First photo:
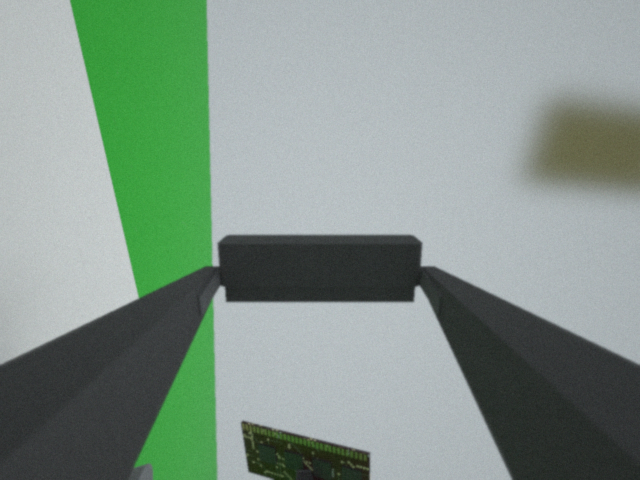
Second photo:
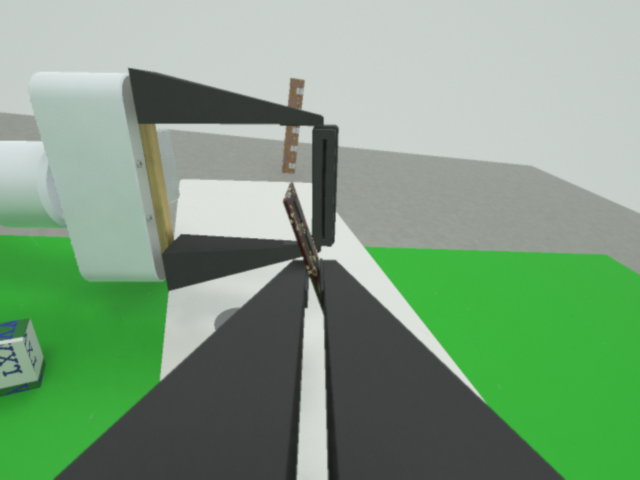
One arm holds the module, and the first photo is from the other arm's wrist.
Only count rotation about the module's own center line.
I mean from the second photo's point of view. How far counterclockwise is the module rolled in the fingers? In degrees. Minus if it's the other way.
+18

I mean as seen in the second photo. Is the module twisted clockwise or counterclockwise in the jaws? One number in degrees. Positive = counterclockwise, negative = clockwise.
+18

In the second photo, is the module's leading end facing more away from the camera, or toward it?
Away
